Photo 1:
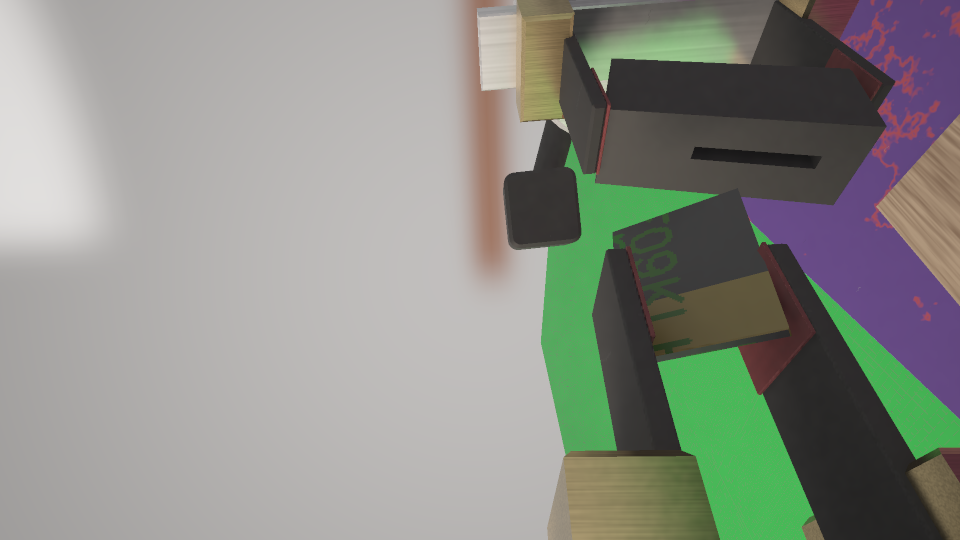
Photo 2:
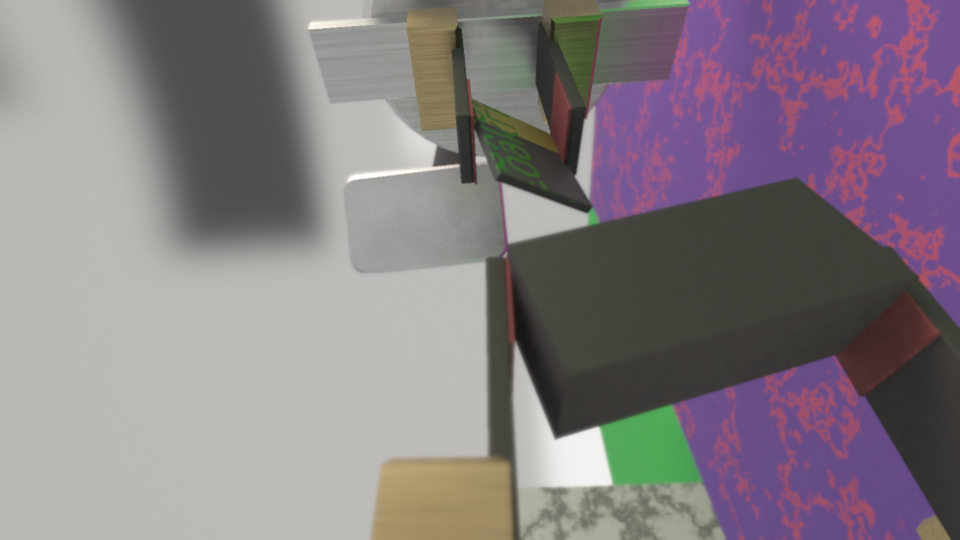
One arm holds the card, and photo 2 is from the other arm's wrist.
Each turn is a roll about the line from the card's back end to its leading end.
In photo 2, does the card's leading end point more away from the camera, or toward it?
toward
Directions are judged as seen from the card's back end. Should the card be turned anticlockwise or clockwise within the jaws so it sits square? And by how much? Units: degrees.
clockwise, 32 degrees
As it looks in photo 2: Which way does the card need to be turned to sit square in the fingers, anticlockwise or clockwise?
anticlockwise
